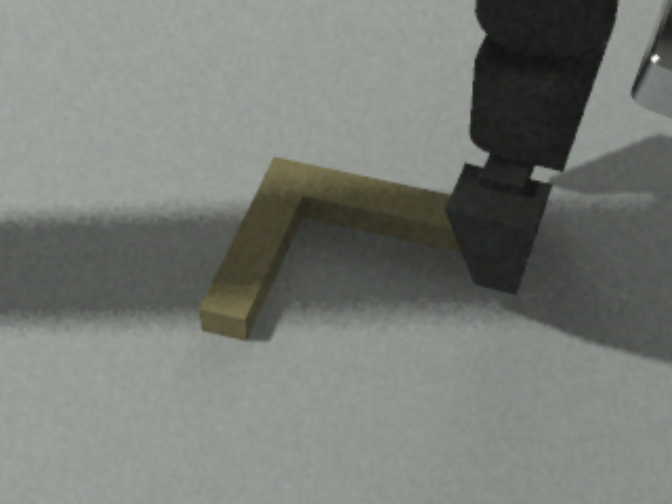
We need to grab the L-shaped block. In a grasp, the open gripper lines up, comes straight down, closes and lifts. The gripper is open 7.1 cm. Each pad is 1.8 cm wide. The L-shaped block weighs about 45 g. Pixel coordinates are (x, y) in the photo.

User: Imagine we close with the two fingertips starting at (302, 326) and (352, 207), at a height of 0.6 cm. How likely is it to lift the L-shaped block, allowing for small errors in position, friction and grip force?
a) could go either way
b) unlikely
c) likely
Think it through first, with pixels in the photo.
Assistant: Way in: a finger hits the L-shaped block at (334, 189).
Answer: b
